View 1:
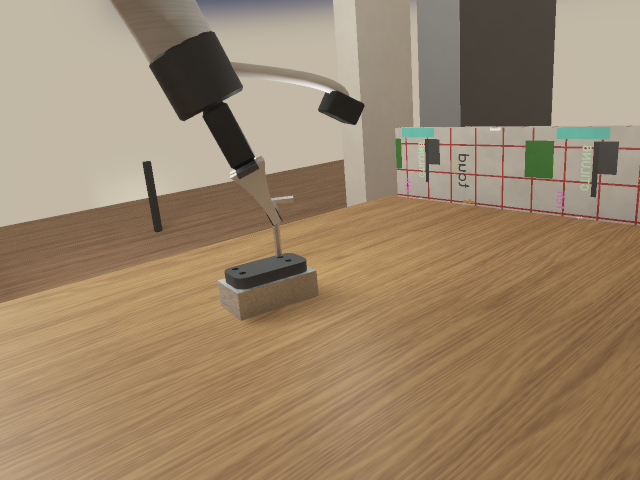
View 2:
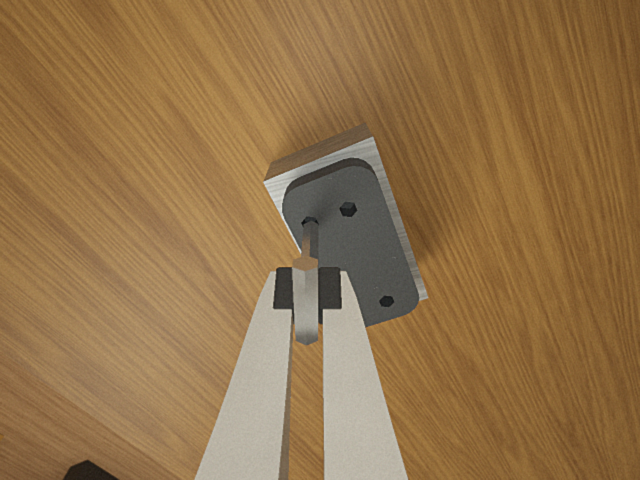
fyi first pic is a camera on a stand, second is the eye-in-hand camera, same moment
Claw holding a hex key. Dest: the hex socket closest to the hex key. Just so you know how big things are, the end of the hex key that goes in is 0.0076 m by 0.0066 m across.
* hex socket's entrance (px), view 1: (280, 257)
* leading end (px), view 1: (279, 256)
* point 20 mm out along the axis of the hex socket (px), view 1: (278, 240)
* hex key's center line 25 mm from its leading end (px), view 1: (276, 234)
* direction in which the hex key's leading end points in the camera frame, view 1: [0.08, 0.96, 0.27]
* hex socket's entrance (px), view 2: (310, 223)
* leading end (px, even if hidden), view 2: (311, 227)
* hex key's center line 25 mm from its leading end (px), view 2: (309, 257)
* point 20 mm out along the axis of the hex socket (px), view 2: (308, 246)
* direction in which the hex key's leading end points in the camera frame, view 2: [0.00, -0.49, 0.87]
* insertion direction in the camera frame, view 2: [0.00, -0.49, 0.87]
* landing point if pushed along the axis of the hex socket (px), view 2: (311, 226)
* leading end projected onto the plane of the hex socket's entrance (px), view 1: (279, 257)
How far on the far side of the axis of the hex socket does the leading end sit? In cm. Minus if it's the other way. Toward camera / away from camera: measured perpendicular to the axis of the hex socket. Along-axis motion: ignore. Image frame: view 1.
-0.06
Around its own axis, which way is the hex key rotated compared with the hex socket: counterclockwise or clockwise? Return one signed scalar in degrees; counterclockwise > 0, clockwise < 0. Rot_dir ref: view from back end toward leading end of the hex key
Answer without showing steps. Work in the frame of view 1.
-23
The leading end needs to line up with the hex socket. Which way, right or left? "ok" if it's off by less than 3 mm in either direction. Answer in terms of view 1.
ok
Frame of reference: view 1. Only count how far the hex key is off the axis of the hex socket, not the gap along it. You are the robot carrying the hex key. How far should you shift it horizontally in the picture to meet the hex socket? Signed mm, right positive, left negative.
+1.2 mm
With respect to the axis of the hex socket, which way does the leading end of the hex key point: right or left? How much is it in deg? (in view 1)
0°
